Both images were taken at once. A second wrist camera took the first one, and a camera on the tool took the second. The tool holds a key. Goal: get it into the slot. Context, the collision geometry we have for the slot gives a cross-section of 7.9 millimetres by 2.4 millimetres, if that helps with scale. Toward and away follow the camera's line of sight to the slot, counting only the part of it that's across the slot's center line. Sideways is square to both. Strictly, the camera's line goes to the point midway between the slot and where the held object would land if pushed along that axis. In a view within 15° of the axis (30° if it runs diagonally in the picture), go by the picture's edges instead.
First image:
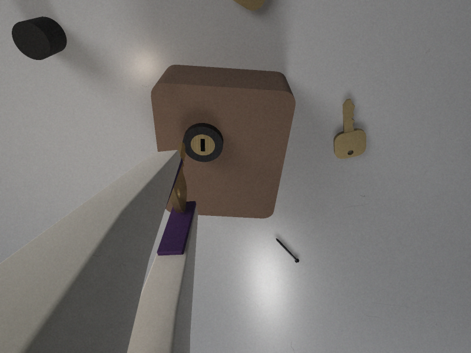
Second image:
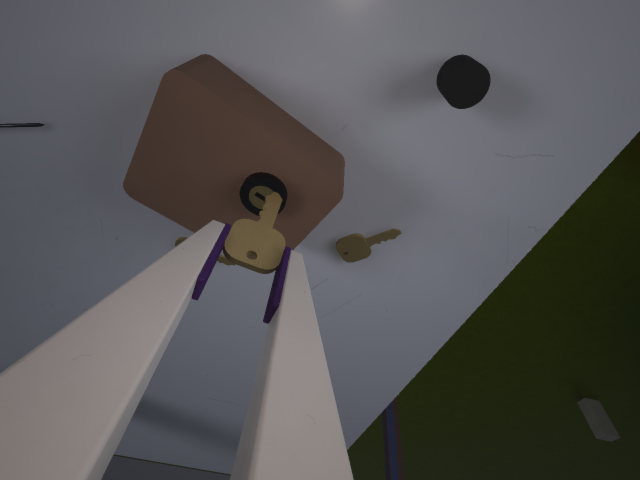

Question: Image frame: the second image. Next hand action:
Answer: Tilt the key's back end 5 degrees towards the camera, pivoting on its tip. Twist it 12 degrees clockwise, as seen from its back end. Shift the key 5 mm left and 9 mm away from the camera. Then guide it straight in.
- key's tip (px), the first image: (183, 145)
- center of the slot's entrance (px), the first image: (202, 145)
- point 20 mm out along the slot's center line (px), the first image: (198, 165)
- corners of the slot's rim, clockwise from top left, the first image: (200, 138), (205, 138), (205, 151), (200, 151)
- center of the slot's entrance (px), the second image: (262, 197)
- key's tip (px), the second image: (275, 194)
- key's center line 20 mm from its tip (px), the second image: (264, 222)
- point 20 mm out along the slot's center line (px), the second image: (252, 222)
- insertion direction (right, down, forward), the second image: [0.08, -0.63, 0.77]
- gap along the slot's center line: 6 mm
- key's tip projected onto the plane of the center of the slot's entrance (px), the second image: (278, 187)
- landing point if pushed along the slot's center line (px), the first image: (184, 139)
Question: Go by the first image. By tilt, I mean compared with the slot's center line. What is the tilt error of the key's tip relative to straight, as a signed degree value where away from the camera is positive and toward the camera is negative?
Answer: +2°
